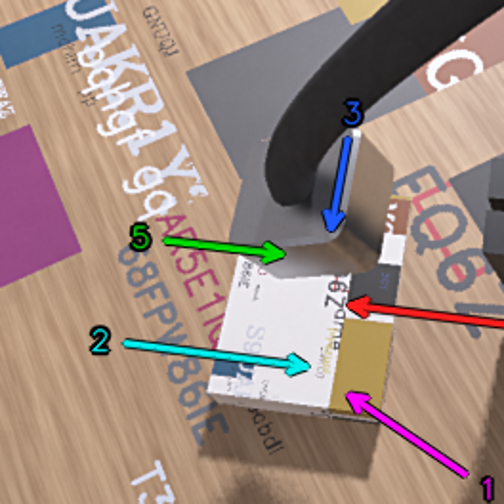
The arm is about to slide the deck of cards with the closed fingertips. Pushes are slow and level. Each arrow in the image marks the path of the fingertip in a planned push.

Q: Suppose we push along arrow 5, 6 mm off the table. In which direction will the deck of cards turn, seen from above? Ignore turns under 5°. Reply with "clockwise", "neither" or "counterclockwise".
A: clockwise
